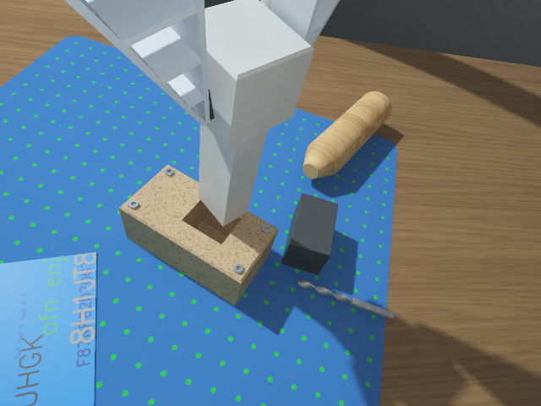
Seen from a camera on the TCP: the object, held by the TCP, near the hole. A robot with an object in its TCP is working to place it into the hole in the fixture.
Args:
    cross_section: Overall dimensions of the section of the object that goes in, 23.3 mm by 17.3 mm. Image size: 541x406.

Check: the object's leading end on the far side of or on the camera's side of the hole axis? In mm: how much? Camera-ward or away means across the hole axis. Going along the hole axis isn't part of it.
far side, 9.5 mm
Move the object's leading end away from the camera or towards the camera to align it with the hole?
towards
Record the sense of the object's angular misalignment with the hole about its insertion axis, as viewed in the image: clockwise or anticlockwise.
clockwise
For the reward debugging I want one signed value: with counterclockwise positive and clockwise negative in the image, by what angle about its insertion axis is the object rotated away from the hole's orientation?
-19.3°
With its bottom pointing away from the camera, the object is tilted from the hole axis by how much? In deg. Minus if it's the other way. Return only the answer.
4.5
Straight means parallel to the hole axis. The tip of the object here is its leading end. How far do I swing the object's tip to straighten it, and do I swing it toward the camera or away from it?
4.5°, toward the camera
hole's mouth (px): (212, 219)
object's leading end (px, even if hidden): (223, 204)
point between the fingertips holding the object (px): (243, 83)
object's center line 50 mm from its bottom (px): (230, 148)
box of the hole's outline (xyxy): [181, 196, 241, 244]
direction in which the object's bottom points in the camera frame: [-0.19, 0.51, 0.84]
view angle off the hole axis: 33.5°
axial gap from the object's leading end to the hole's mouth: 2.1 mm
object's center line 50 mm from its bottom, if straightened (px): (231, 142)
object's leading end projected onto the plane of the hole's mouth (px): (222, 207)
